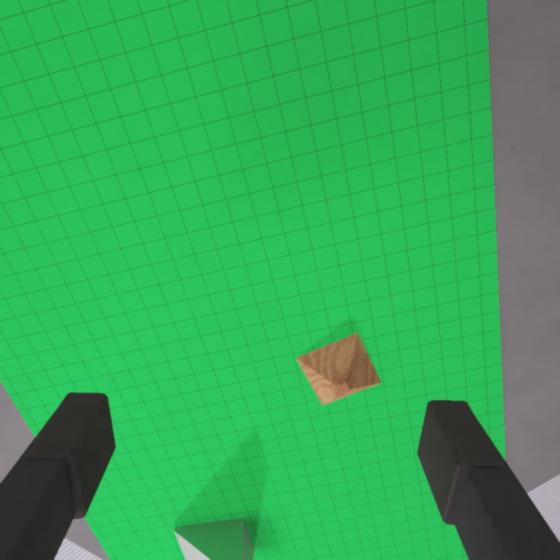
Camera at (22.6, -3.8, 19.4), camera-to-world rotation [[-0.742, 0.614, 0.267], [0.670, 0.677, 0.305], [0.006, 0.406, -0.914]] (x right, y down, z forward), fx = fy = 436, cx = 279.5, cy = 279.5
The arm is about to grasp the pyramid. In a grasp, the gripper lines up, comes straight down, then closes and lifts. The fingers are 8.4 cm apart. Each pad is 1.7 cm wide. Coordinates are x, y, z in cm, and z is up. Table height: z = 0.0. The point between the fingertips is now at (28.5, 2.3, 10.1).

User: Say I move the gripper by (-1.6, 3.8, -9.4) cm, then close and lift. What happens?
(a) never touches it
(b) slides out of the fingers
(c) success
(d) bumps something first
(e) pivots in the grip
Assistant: a
